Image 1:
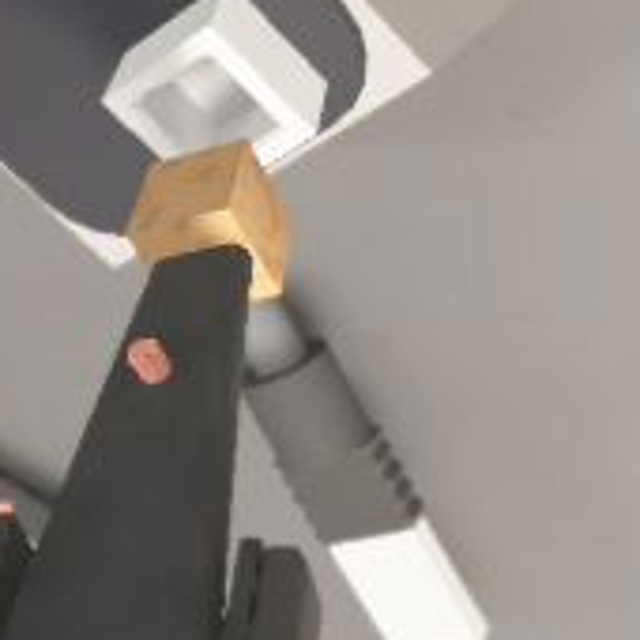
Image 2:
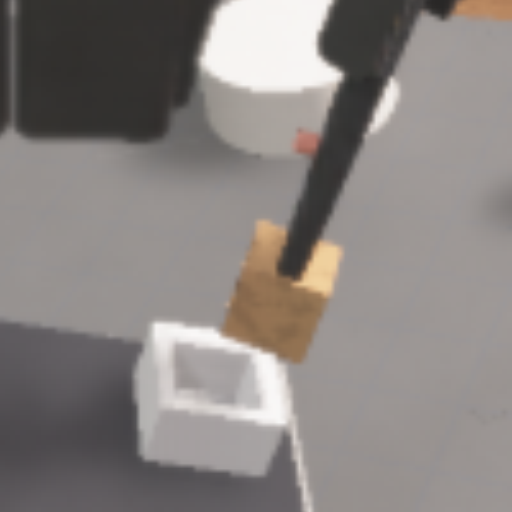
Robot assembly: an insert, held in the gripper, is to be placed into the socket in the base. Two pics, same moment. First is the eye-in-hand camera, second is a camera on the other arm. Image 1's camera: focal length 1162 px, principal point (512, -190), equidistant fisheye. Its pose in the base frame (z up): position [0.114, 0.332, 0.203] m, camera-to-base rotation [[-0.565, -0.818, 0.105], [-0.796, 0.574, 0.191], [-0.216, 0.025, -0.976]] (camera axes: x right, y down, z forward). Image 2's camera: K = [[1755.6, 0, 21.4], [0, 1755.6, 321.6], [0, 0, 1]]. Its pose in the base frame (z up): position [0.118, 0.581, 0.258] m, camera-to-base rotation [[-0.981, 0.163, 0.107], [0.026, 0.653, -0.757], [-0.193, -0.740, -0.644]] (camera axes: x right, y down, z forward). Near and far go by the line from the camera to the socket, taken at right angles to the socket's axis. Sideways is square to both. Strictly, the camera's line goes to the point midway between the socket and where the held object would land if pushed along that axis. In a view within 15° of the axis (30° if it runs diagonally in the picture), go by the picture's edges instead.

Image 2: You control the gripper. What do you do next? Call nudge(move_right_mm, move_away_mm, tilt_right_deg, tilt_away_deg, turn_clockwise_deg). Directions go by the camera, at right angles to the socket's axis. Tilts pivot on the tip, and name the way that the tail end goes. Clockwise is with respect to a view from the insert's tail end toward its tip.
nudge(-3.9, -2.1, 1, -1, -17)
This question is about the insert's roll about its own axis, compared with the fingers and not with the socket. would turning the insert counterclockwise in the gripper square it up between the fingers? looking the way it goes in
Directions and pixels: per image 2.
no
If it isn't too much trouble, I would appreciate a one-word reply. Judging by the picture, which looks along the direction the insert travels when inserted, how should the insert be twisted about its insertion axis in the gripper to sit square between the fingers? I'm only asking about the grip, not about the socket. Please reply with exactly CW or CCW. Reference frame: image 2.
CW
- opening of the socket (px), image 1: (207, 118)
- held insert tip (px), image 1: (223, 189)
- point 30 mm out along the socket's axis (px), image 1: (145, 304)
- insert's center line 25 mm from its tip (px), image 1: (179, 355)
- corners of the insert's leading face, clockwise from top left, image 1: (155, 162), (246, 137), (291, 215), (202, 238)
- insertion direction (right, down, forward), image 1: [-0.02, -0.35, 0.94]
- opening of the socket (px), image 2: (217, 372)
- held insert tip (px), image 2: (266, 328)
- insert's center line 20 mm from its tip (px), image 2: (312, 210)
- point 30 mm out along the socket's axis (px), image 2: (284, 202)
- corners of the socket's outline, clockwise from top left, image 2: (173, 337), (254, 350), (264, 407), (180, 395)
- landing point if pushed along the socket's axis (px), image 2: (247, 374)
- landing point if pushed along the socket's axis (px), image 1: (237, 141)
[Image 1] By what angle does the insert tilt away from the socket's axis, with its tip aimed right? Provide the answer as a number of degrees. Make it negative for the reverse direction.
-1
